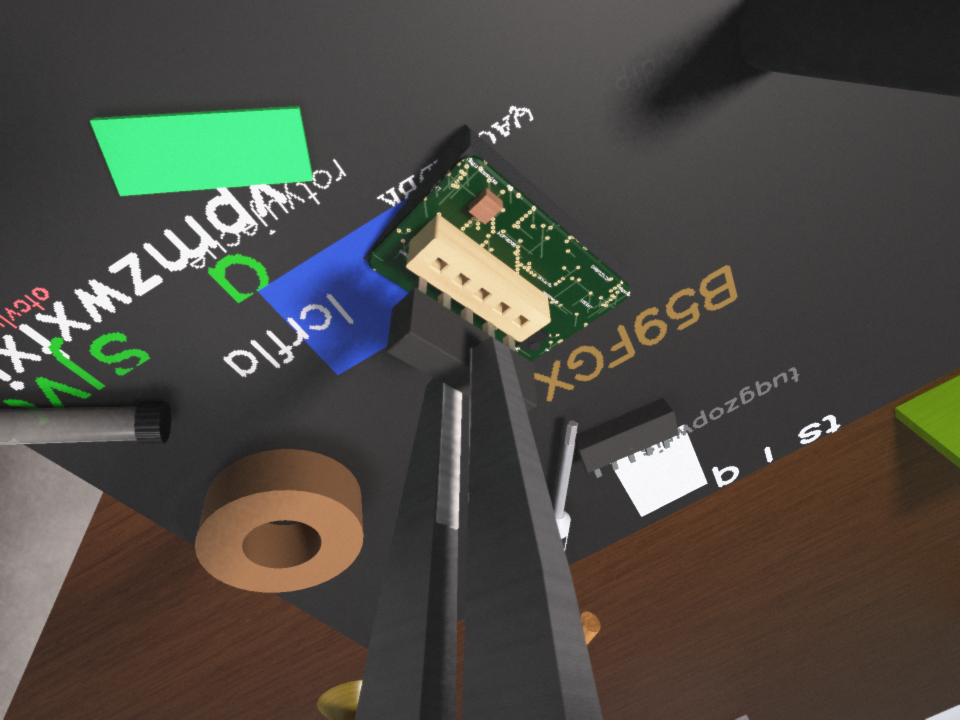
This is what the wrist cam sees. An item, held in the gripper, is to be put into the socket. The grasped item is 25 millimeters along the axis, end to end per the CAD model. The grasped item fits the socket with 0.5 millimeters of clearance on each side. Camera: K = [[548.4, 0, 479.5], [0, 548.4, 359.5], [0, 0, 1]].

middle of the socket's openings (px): (482, 295)
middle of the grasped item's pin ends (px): (467, 311)
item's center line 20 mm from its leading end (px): (466, 366)
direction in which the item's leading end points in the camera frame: [-0.01, -0.75, 0.66]
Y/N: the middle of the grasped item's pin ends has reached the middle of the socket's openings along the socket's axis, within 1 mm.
no
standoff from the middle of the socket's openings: 9 mm
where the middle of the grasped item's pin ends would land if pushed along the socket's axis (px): (467, 287)
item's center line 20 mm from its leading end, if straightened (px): (465, 367)
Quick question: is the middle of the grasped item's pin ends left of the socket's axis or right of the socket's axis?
left
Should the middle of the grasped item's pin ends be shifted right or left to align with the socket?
right
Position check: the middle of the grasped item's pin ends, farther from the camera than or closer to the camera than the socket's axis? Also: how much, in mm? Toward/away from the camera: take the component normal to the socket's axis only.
closer, 3 mm
